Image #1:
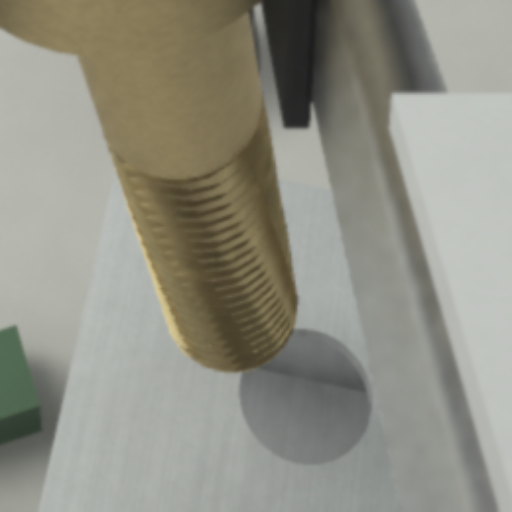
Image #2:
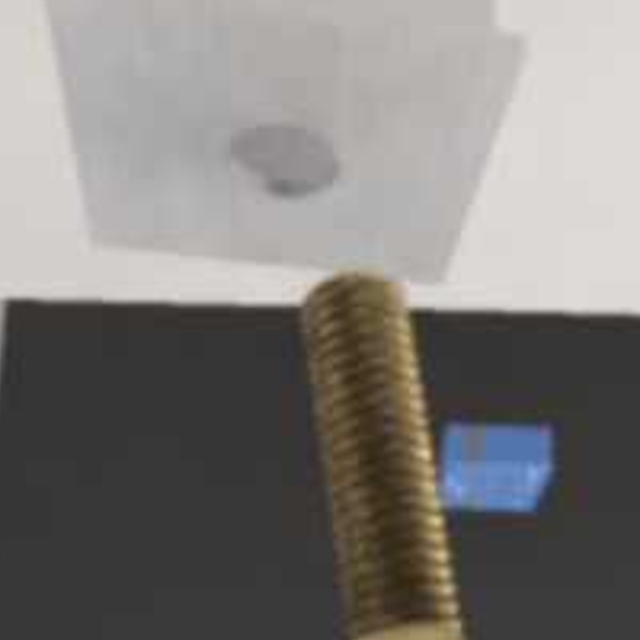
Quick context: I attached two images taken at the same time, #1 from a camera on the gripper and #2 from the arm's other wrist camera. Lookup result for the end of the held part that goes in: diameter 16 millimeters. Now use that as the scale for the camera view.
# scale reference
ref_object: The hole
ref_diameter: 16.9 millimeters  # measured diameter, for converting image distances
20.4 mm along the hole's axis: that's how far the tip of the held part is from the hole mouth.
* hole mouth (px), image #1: (305, 395)
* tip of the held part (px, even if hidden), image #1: (232, 308)
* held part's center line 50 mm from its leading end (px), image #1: (183, 117)
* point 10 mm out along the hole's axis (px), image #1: (313, 369)
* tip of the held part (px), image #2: (352, 297)
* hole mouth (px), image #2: (283, 162)
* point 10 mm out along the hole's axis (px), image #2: (281, 221)
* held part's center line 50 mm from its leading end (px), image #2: (403, 619)
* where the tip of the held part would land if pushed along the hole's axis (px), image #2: (355, 178)
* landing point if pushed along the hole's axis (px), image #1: (222, 365)
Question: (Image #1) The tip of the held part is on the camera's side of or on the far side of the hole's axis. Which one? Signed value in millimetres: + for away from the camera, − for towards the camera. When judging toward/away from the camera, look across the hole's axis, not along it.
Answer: 0.4
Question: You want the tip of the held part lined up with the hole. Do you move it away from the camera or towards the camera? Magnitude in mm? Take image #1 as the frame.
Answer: towards, 0.4 mm
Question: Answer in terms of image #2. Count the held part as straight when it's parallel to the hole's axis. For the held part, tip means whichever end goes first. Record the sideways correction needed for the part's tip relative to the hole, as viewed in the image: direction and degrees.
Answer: Right, 9°
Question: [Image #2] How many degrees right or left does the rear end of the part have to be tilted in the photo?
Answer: 9° left.
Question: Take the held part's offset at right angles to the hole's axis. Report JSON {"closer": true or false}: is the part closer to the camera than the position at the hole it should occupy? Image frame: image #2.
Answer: {"closer": false}
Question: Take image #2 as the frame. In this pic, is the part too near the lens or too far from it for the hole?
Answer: Too far
